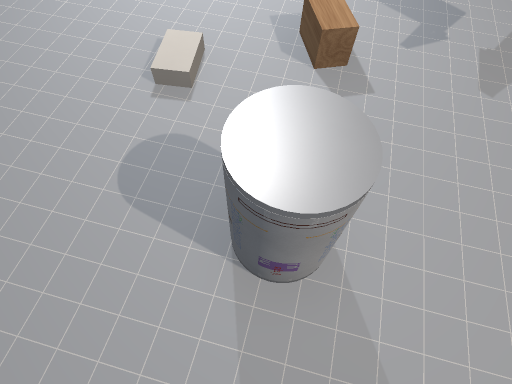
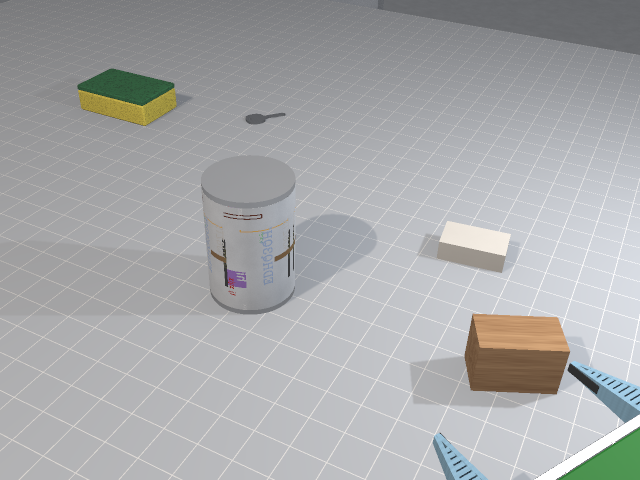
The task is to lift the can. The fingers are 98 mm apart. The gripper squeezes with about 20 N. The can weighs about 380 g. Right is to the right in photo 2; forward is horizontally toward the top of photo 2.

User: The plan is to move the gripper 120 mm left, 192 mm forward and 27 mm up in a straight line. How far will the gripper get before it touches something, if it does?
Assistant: All the way
